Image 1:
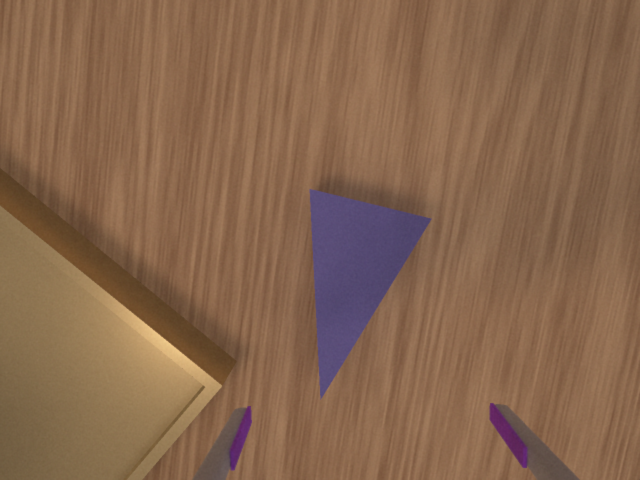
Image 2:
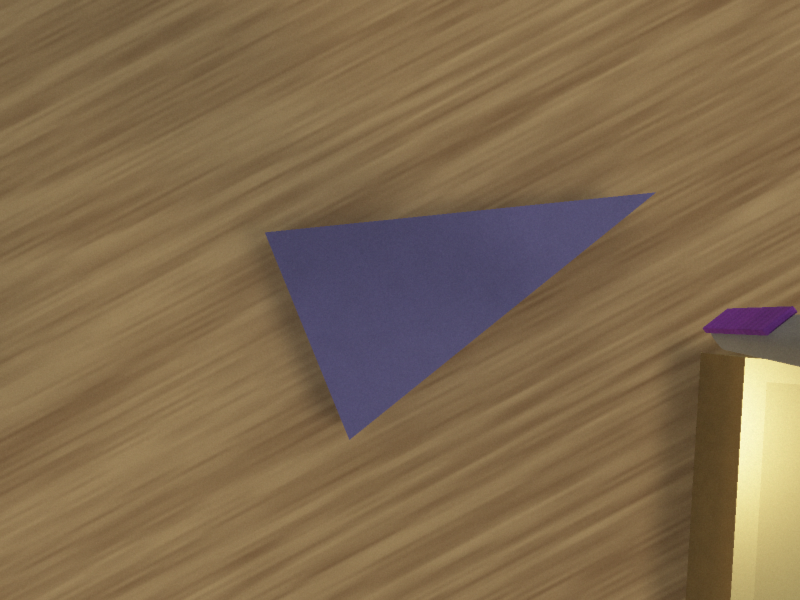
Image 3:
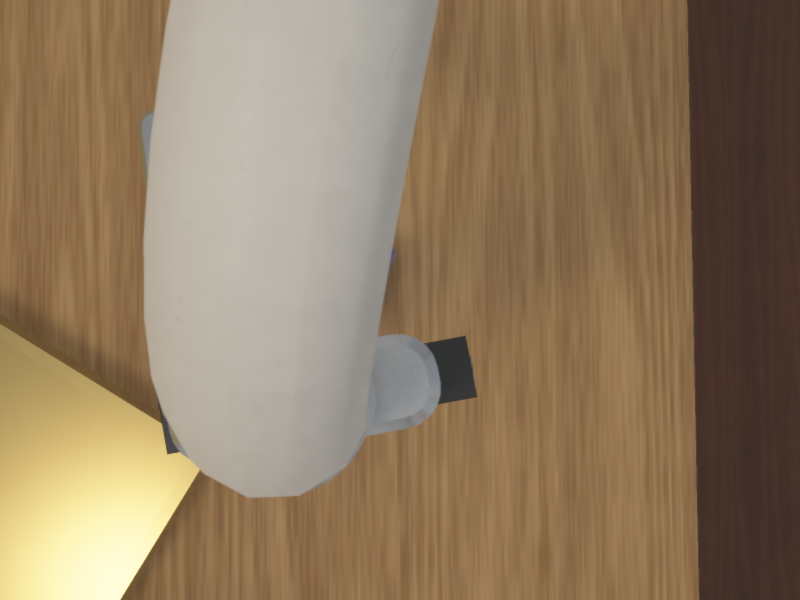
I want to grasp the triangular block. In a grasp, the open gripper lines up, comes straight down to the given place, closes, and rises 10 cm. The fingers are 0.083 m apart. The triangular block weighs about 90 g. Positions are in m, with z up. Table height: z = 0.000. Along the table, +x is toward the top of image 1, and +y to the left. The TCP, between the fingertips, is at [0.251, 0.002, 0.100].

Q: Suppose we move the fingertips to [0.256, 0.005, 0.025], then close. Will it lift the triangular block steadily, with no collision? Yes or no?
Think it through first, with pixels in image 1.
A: Open fingertips: [274, 332] and [432, 329]
Their height above the table: 0.025 m
Way in: clear.
The fingers overlap it by 0.005 m from their tips.
Width at the pads: 0.023 m
Once gripped, the pads press on it about 15° from head-on.
Weight: about 90 g
Center of mass: [352, 266], 0.033 m horizontally from the middle of where it's gripped
The pads can hold that.
Answer: Yes

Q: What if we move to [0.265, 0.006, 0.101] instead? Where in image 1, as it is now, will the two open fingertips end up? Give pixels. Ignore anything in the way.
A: [238, 377] and [479, 373]

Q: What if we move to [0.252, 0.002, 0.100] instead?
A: [251, 412] and [489, 409]
